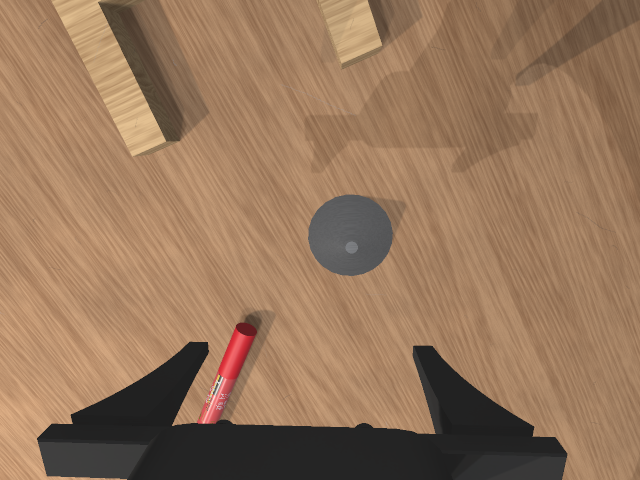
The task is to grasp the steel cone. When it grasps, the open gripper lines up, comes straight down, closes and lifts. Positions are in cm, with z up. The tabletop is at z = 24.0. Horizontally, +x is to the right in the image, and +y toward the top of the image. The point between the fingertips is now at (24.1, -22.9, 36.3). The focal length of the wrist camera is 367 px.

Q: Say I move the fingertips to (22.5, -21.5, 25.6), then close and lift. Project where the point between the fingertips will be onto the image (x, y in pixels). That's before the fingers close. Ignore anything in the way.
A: (295, 238)

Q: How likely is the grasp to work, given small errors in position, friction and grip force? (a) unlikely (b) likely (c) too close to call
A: a

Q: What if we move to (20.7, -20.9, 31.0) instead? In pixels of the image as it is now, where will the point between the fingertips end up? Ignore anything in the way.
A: (250, 255)

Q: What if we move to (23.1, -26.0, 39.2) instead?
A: (272, 478)

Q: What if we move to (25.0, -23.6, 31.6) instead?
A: (332, 310)

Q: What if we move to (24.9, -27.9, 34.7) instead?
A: (329, 425)
